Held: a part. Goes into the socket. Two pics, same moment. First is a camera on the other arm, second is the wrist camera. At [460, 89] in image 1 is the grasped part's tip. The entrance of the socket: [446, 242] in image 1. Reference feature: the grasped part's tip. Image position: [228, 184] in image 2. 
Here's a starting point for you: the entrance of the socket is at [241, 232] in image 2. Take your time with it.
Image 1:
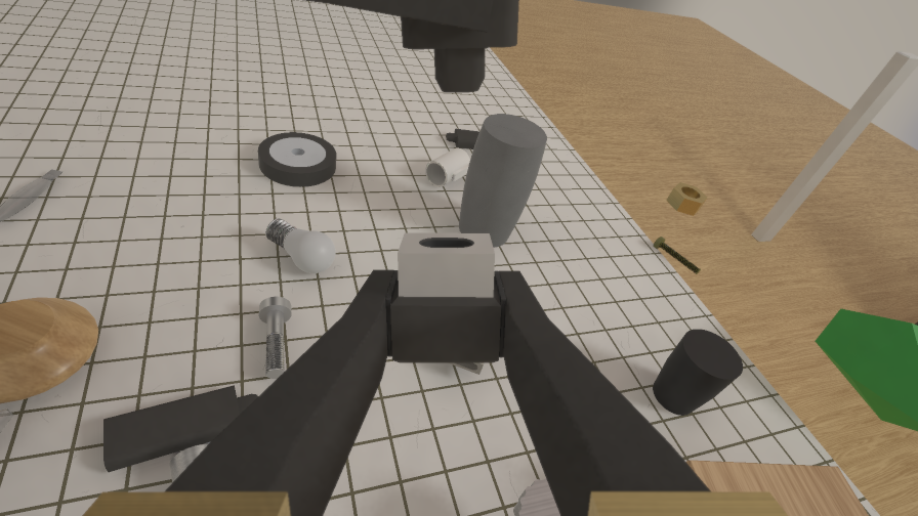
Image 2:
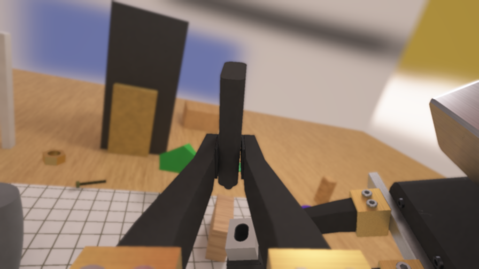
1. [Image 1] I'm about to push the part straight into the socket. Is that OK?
No. Swing the part's back end 14° away from the camera, pivoting on its leading end. Turn it 2° clockwise, as seen from its back end. Move the part 2 mm left and 1 mm toward the camera. Then slide it straight in.
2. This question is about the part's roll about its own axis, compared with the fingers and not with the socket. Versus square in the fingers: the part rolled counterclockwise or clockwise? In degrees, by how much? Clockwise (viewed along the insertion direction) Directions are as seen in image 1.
clockwise, 3°
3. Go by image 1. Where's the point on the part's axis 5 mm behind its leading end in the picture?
[459, 62]
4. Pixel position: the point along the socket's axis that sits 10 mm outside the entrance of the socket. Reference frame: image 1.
[446, 195]
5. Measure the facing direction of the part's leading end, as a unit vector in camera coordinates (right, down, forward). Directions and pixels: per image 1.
[0.01, 0.84, 0.54]
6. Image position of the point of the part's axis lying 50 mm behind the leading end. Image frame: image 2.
[233, 83]
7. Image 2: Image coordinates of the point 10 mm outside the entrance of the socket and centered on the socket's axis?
[237, 218]
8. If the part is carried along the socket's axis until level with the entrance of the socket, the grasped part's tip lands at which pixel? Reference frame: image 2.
[240, 228]
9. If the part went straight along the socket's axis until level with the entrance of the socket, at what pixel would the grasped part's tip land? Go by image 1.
[458, 241]
